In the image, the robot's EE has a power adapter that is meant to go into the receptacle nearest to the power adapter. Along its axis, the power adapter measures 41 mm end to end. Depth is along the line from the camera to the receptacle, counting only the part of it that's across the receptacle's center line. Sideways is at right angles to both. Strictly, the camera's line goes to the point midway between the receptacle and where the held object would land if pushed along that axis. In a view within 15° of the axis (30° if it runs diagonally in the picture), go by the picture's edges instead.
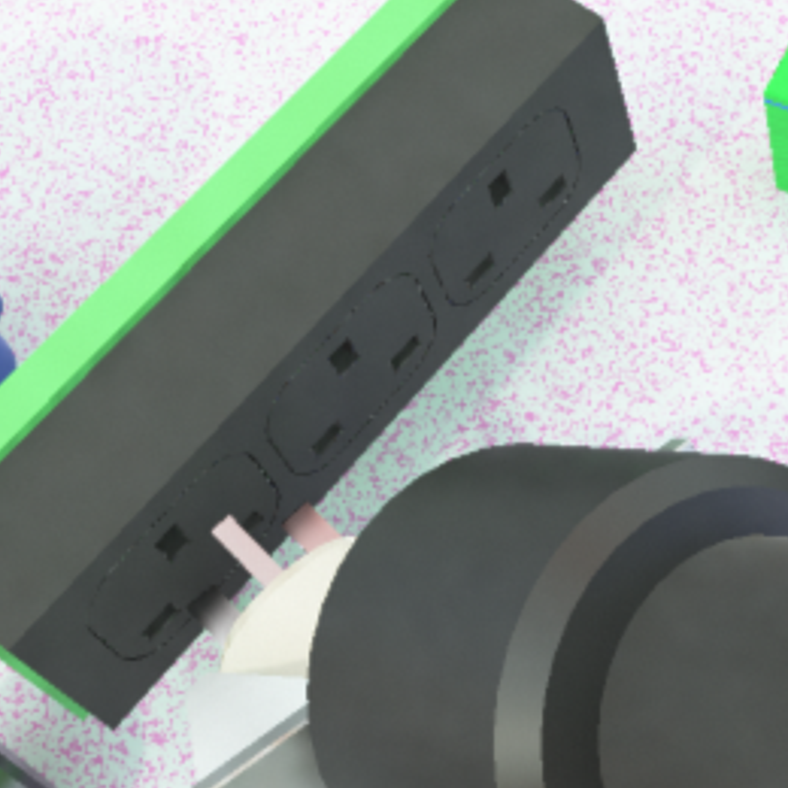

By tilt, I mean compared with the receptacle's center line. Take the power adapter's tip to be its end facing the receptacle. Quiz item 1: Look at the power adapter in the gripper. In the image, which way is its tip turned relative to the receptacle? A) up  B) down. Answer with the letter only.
A
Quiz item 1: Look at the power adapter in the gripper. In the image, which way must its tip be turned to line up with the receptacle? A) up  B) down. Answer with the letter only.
B
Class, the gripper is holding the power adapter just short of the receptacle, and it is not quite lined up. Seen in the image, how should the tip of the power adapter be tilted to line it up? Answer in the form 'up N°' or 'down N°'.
down 7.8°
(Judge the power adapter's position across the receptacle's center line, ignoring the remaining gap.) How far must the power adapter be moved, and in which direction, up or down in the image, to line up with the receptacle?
7 mm down
